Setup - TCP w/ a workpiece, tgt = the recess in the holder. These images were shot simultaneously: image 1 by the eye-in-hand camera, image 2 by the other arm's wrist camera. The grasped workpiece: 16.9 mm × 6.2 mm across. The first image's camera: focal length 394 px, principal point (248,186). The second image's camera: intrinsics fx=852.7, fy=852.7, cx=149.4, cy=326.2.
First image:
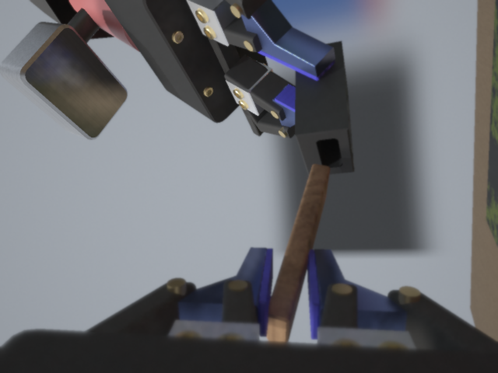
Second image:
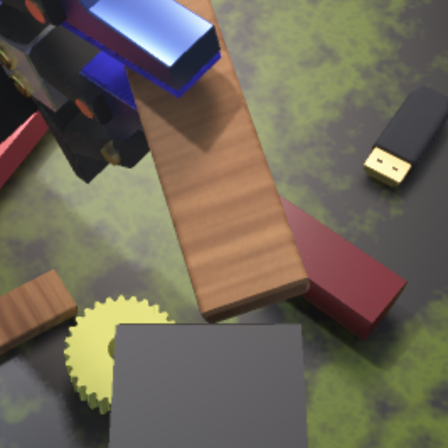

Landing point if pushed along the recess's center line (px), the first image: (319,167)
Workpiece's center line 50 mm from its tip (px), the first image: (283,306)
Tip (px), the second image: (257,304)
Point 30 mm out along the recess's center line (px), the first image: (333,235)

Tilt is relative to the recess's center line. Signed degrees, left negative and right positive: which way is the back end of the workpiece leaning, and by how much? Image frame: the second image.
-16.1°
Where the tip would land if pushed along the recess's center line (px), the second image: (258,336)

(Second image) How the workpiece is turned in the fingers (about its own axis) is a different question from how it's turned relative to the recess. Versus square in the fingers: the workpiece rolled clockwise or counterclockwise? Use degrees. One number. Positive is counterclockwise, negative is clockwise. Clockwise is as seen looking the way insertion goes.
-1.7
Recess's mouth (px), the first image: (329,154)
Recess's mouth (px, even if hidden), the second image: (203,350)
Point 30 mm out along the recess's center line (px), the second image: (203,192)
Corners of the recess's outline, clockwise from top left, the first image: (315,140), (338,137), (343,166), (322,168)

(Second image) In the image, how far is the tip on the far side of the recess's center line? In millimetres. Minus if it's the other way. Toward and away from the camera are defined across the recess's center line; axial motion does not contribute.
-5
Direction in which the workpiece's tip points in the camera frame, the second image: [0.27, 0.92, -0.29]
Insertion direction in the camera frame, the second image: [-0.03, 0.89, -0.46]
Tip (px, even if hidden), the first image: (319,180)
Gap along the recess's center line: 5 mm

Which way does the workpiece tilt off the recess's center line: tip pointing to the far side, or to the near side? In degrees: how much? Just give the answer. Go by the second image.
Far side, 11.4°

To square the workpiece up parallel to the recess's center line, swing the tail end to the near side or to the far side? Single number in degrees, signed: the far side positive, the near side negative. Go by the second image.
+11.4

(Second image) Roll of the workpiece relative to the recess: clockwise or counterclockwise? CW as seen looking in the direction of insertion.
Clockwise

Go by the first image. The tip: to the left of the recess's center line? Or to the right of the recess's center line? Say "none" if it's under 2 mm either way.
Left

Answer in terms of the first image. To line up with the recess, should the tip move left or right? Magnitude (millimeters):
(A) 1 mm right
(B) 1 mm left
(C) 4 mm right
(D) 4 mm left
C
